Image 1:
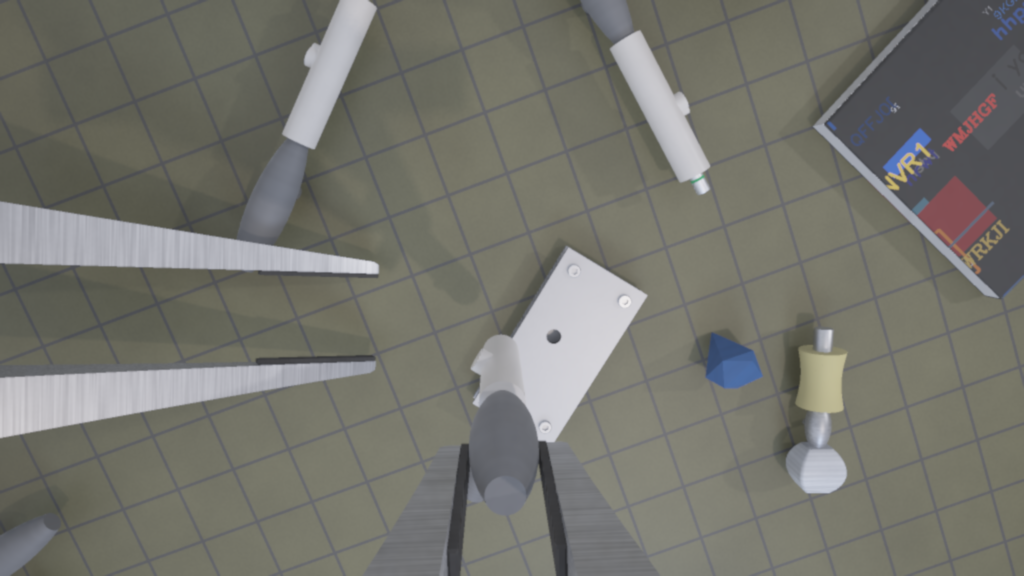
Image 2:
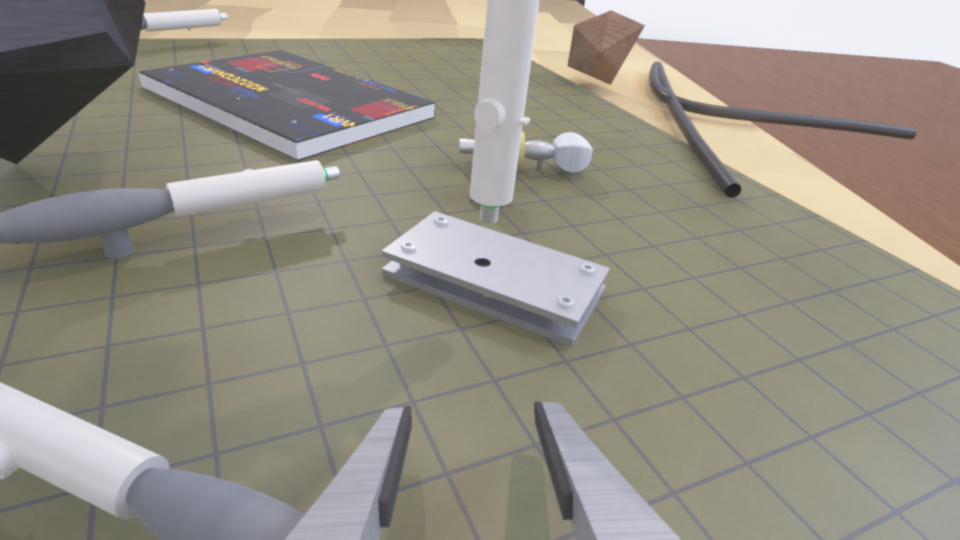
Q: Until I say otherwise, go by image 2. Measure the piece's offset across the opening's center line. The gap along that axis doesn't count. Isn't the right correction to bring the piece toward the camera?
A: No
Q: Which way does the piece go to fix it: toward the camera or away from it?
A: Away from the camera, 17.8 mm.
